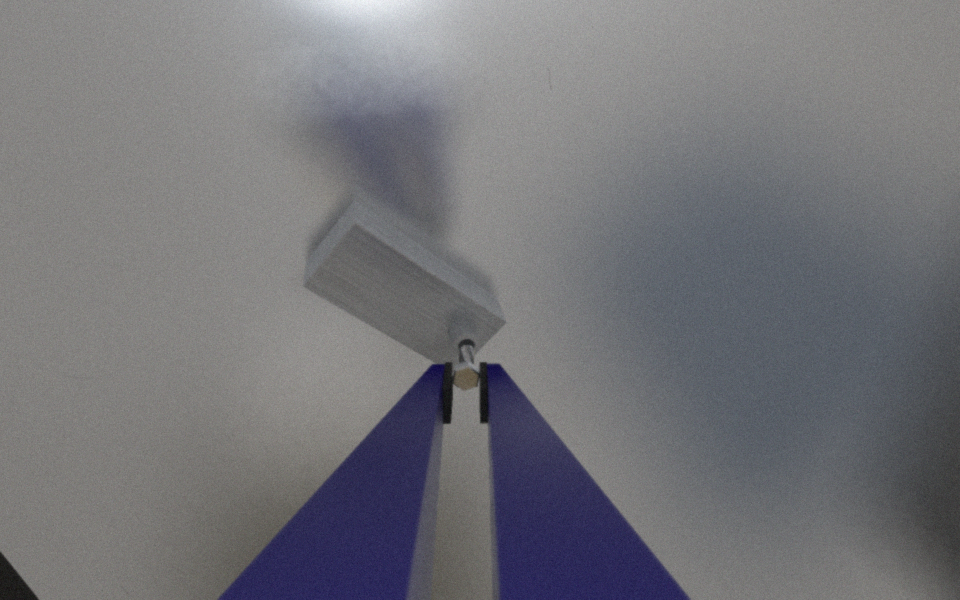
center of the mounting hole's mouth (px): (466, 346)
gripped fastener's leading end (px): (466, 351)
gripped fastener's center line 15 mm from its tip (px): (466, 371)
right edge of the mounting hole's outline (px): (474, 343)
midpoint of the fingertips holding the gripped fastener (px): (466, 378)
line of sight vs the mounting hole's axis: 37 deg
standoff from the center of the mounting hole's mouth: 10.3 mm
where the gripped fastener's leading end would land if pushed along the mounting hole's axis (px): (462, 333)

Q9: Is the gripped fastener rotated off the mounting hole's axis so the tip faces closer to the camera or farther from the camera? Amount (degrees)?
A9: 14 deg farther

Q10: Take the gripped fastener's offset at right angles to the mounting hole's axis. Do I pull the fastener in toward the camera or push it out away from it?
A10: Push it out away from the camera, 5.6 mm.

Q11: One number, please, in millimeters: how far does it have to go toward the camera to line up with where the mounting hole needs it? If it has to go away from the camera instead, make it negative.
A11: -5.6 mm

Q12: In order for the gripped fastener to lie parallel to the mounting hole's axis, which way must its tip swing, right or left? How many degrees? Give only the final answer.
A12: 7 deg left

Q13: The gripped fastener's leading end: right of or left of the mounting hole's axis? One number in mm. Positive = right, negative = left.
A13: -0.3
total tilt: 16 deg
